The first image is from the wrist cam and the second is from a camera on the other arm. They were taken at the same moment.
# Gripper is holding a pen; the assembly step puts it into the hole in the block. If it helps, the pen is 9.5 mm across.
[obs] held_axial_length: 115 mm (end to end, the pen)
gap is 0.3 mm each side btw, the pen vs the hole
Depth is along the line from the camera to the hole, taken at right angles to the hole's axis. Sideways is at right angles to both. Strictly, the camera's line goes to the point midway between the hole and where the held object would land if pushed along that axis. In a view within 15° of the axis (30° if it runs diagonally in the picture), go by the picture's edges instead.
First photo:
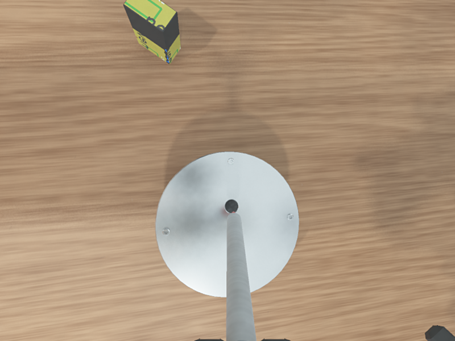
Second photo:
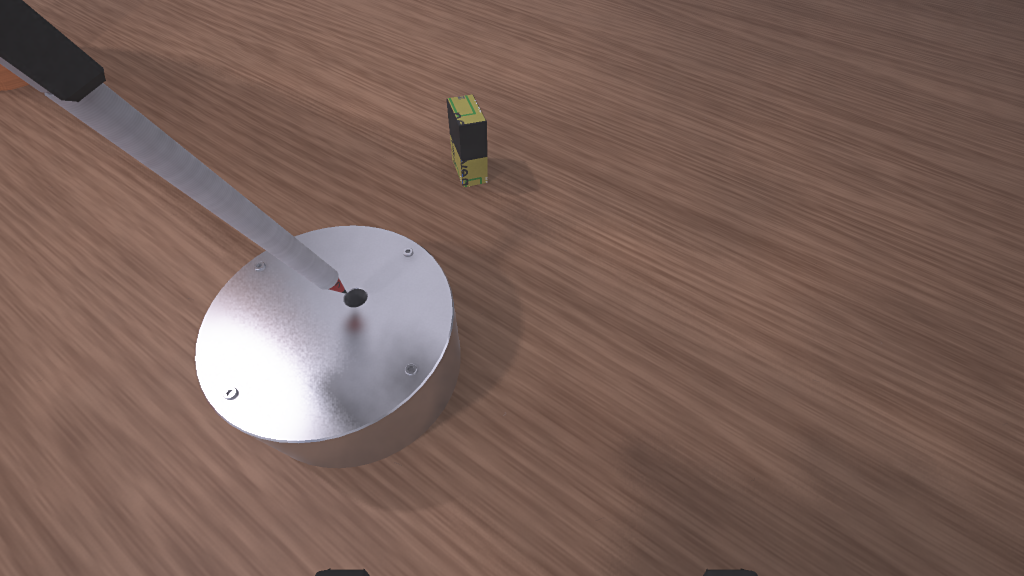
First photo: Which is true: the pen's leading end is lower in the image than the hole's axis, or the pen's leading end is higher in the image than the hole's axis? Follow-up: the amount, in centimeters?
0.3 cm lower
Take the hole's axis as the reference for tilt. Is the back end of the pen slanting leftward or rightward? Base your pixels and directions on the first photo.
It slants leftward.
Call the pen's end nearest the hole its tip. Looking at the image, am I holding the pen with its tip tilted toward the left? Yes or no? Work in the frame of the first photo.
No
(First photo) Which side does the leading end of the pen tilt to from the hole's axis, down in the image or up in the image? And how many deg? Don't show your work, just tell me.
15° up
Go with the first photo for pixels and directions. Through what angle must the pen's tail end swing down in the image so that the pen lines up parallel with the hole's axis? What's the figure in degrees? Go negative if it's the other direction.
-15
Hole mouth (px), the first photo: (231, 206)
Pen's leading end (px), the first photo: (233, 211)
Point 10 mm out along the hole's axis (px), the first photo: (234, 208)
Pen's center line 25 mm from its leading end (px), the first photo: (234, 228)
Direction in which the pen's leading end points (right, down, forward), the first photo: [0.00, -0.24, 0.97]
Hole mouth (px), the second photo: (355, 297)
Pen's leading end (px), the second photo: (345, 292)
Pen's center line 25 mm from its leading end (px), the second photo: (307, 263)
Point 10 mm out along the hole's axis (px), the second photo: (349, 284)
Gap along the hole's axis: 0.7 cm
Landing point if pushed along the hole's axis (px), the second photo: (350, 301)
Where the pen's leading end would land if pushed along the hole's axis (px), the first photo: (231, 210)
